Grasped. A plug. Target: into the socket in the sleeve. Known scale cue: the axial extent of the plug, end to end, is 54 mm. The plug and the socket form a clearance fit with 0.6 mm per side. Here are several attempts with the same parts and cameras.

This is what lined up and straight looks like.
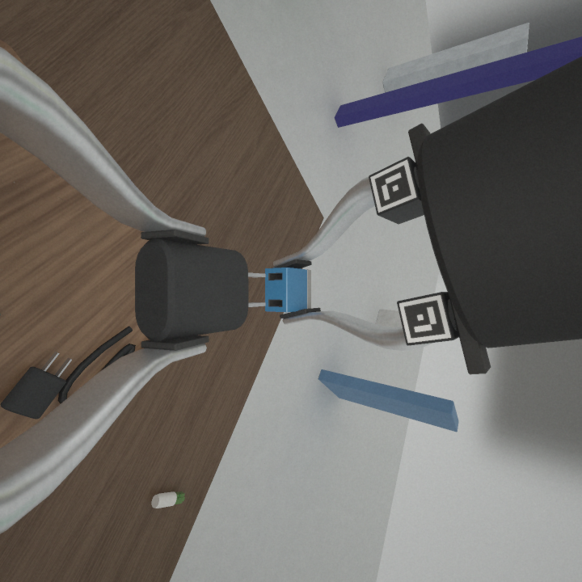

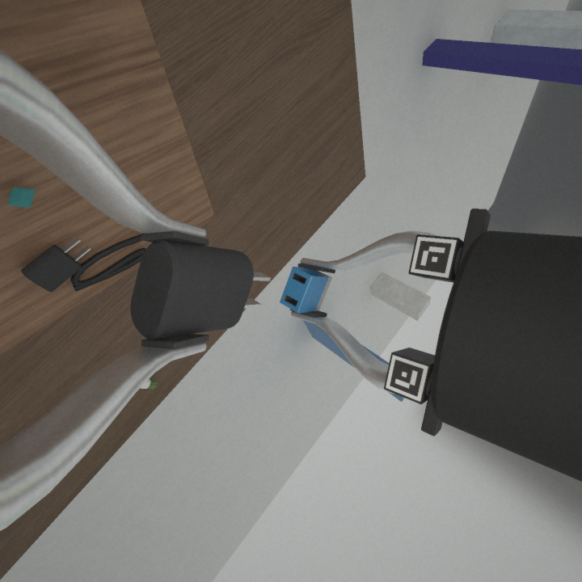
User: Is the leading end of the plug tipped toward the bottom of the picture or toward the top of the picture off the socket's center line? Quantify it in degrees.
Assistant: Up, 0.3 deg

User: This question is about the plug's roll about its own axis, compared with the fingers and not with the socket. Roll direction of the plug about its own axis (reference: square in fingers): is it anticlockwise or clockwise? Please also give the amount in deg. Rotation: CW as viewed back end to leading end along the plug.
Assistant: Clockwise, 24.2 deg
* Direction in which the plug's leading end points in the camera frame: [0.55, -0.01, 0.83]

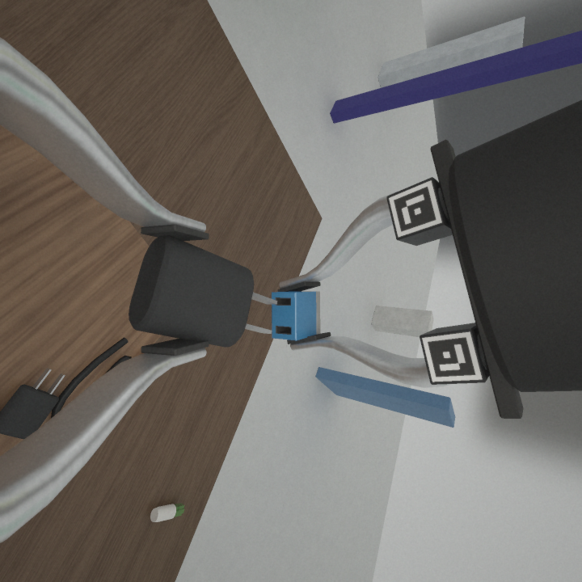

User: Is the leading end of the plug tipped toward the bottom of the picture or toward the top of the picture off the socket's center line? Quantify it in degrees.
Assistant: Down, 19.0 deg

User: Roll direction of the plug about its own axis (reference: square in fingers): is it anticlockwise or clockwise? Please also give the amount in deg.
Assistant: Anticlockwise, 1.7 deg
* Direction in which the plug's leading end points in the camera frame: [0.68, 0.28, 0.68]

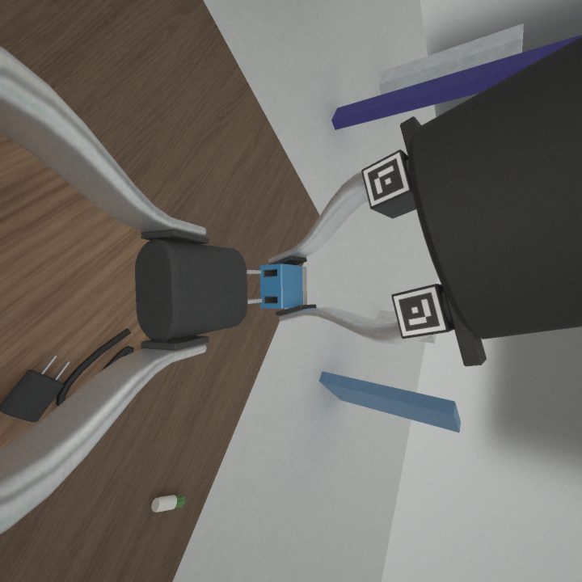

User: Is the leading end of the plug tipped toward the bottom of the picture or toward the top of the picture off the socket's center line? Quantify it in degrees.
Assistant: Up, 2.1 deg

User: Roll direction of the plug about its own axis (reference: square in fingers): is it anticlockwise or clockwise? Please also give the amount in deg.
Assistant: Anticlockwise, 0.1 deg
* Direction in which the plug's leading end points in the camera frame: [0.49, -0.04, 0.87]

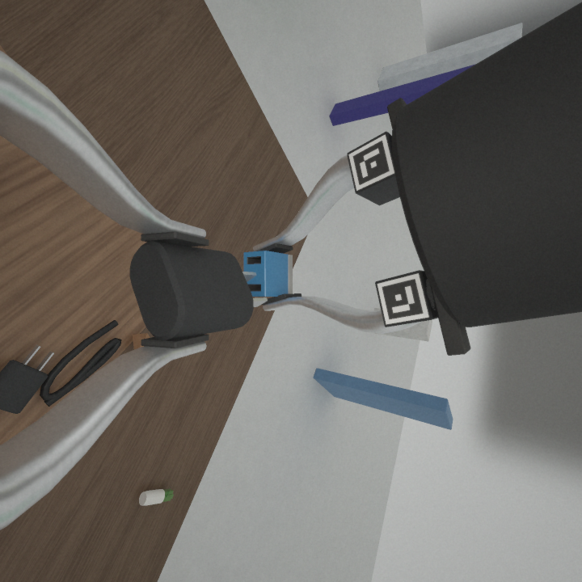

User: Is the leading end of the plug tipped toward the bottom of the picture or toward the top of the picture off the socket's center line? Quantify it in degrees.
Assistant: Up, 0.1 deg

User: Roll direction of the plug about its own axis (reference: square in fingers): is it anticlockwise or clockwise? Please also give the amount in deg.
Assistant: Anticlockwise, 27.4 deg
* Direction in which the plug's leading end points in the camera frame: [0.50, -0.01, 0.87]

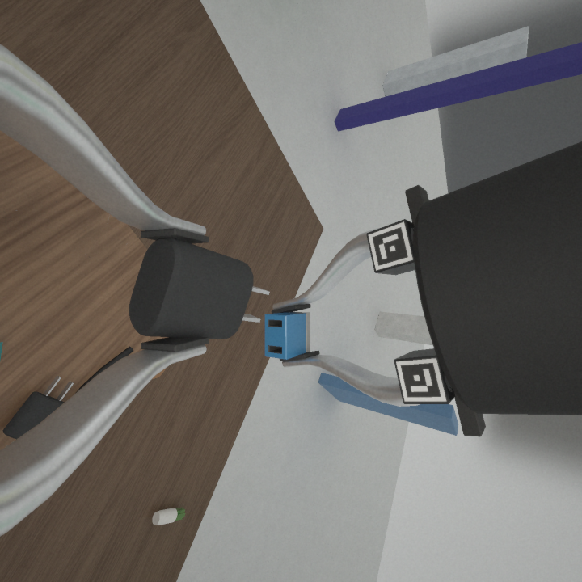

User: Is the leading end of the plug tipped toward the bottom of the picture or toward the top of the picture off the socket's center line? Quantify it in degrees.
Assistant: Down, 8.9 deg

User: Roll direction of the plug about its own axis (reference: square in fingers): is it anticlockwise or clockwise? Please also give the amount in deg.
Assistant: Clockwise, 16.4 deg
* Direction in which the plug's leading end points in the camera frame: [0.54, 0.15, 0.83]

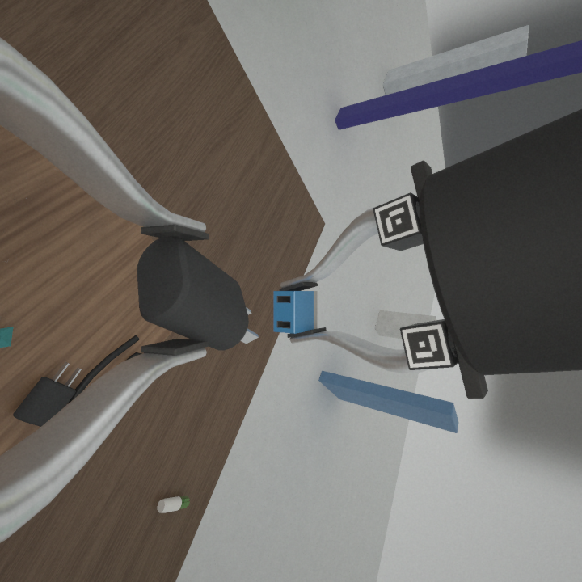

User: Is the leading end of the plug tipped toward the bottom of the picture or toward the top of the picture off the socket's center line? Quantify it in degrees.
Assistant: Down, 22.3 deg

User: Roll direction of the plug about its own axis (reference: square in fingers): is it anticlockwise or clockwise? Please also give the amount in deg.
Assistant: Anticlockwise, 30.5 deg
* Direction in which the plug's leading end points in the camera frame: [0.41, 0.40, 0.82]

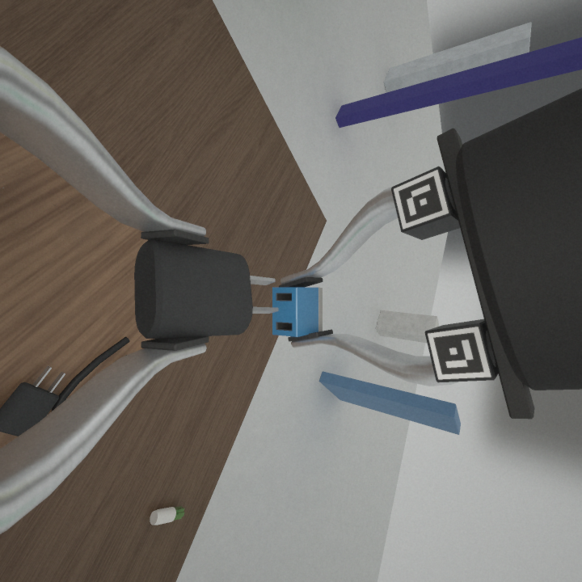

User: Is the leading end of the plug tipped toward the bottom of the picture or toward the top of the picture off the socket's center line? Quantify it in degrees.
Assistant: Down, 4.6 deg

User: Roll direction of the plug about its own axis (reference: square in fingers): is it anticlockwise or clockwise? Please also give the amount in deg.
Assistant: Anticlockwise, 13.1 deg
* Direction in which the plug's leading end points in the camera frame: [0.70, 0.06, 0.71]
